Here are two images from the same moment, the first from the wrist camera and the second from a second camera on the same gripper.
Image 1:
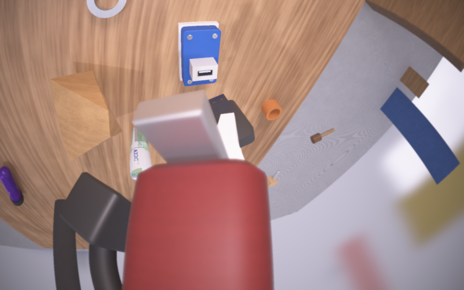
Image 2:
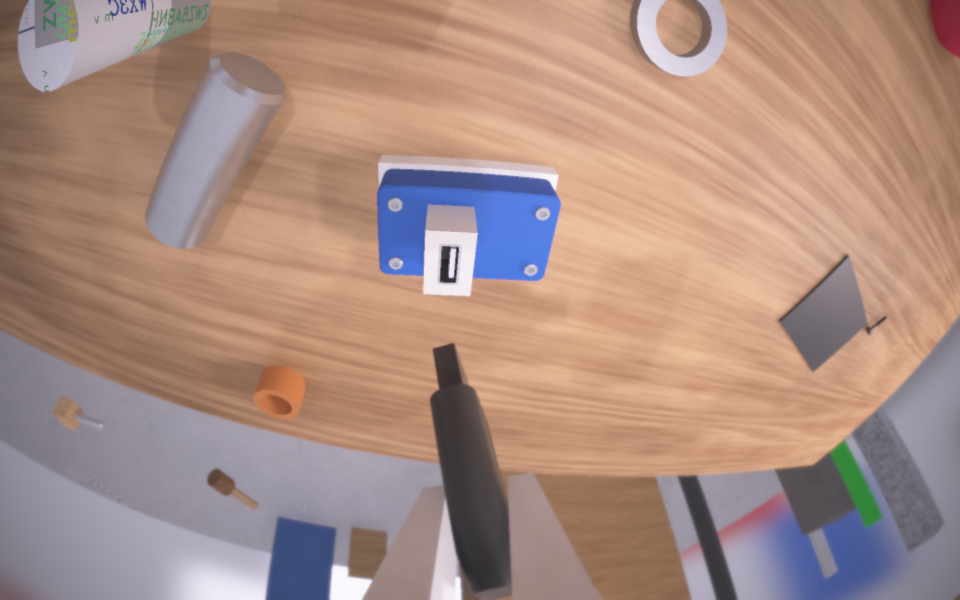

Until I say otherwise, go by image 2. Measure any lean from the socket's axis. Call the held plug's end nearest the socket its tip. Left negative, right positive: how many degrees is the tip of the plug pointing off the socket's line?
-8°
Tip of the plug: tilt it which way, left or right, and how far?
8° to the right
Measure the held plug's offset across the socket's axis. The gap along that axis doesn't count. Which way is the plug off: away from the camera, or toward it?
toward
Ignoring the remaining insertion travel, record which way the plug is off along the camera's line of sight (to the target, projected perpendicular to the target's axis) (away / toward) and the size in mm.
Toward, 1 mm
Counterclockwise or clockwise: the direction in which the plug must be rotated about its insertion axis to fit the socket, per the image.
clockwise
